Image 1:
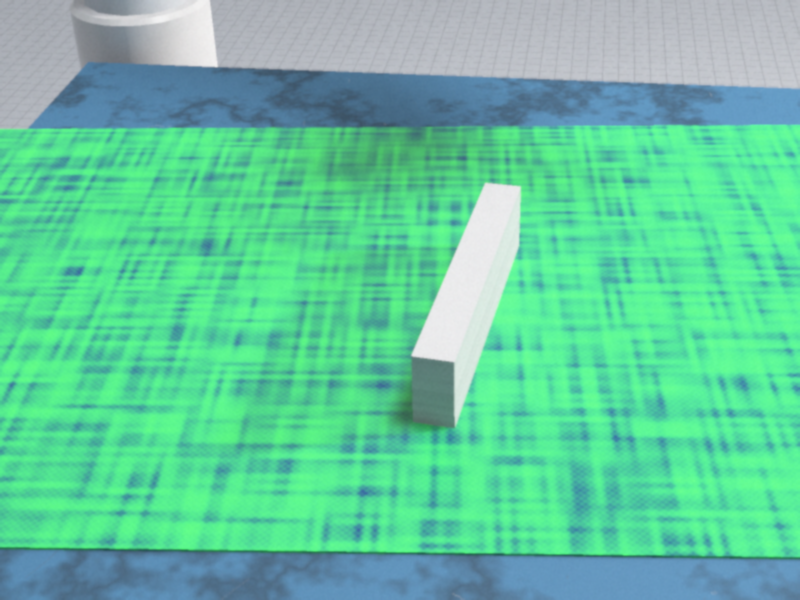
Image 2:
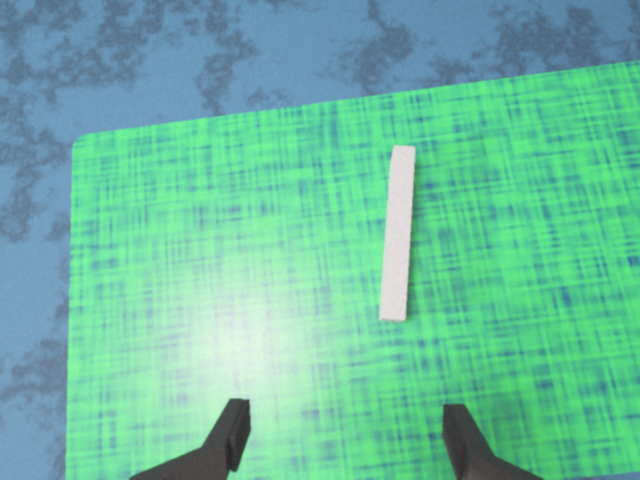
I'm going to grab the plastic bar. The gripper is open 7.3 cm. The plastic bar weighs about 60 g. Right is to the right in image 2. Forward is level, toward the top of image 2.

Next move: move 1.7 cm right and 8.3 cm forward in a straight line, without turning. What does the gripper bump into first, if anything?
Nothing
